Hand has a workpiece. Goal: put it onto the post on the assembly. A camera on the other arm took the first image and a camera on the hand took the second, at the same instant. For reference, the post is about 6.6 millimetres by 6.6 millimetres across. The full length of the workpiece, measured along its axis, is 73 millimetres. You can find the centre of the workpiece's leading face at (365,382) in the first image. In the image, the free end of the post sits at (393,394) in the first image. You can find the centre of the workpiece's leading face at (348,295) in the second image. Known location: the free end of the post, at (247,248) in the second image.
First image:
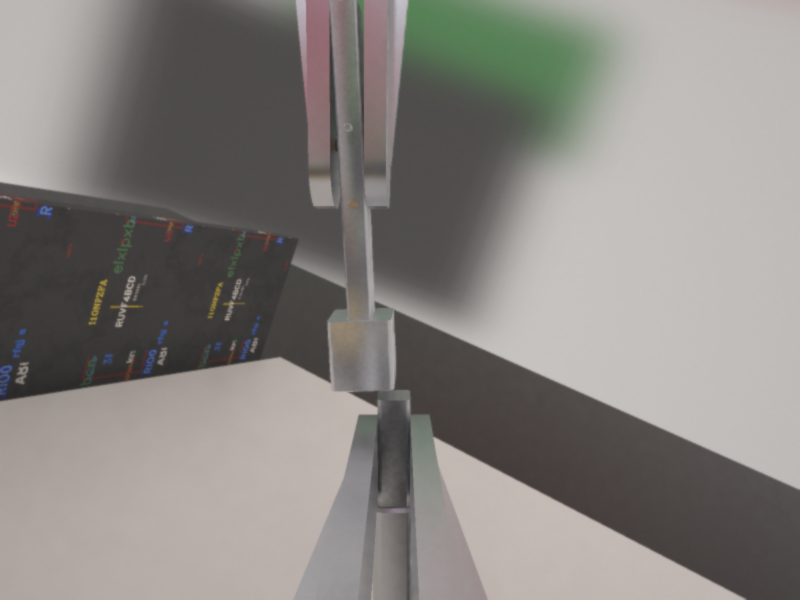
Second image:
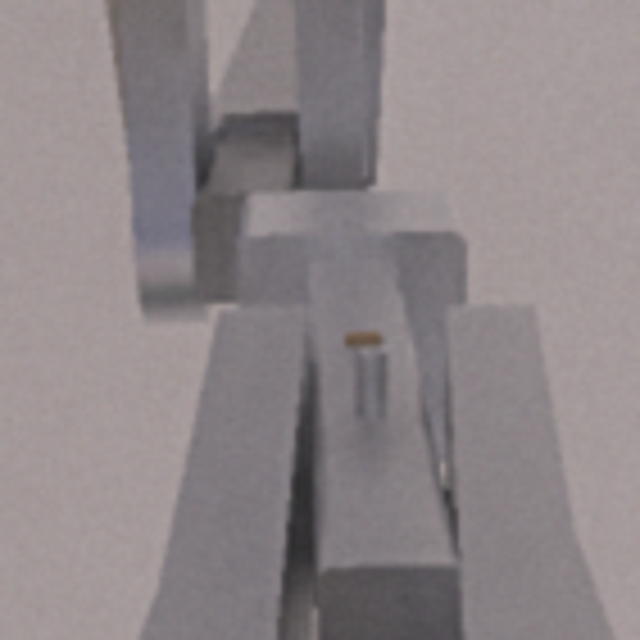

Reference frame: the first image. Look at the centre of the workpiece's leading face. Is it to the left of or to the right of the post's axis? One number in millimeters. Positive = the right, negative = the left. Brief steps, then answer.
Leading end at (365,382), post at (393,394)
Gap along the axis ≈ 1.9 mm
Pushed straight on, it lands at (365,390)
Its miss has a component of 28.7 px to the left
Scale that way ≈ 4.84 px/mm
Offset = 28.7 / 4.84 = 5.9 mm
Answer: -5.9
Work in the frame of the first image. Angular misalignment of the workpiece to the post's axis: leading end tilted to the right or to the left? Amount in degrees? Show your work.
Leading end at (365,382)
50 mm back along its center line: (352,135)
If it were straight, that would be at (362,135)
The difference has a component of 10.0 px to the left
At about 5.15 px/mm, that's 10.0 / 5.15 = 1.9 mm
Its back end leans asin(1.9 / 50) = 2° that way, so its leading end points to the right
Answer: right, 2 degrees
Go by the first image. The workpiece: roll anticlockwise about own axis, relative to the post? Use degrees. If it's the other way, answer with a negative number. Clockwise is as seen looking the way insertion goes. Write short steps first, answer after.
Across its leading end, its midline runs from (335,382) to (395,381)
Matched to the post, that would run from (334,383) to (395,380)
So it's rolled about 2° clockwise
Answer: -2
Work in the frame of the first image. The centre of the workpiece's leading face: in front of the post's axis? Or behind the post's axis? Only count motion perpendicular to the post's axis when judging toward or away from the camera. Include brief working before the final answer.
Leading end at (365,382), post at (393,394)
Gap along the axis ≈ 1.9 mm
Pushed straight on, it lands at (365,390)
Its miss has a component of 4.4 px away from the viewer
Scale that way ≈ 1.52 px/mm
Offset = 4.4 / 1.52 = 2.9 mm
Answer: behind
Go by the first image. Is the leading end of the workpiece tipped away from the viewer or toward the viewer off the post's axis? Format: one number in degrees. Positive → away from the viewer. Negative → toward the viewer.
1
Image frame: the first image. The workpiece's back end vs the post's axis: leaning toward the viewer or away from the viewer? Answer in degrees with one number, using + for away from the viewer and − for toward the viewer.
-1
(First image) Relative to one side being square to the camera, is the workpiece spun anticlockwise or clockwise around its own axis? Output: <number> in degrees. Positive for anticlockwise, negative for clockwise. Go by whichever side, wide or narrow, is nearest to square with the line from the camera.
-6
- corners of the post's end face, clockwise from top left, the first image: (378,389), (409,389), (410,400), (377,400)
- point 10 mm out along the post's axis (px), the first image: (393,347)
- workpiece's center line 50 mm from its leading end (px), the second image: (372,532)
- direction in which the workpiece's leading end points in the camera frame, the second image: [-0.04, 0.02, 1.00]
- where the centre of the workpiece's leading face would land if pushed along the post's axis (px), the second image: (348,288)
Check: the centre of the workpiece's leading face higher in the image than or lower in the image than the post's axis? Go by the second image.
lower
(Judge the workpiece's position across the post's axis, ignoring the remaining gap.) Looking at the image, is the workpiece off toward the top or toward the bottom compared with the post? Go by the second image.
It's off toward the bottom of the image.
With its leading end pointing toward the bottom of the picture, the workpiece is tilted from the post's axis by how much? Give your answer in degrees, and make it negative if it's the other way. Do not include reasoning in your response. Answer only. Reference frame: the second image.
1
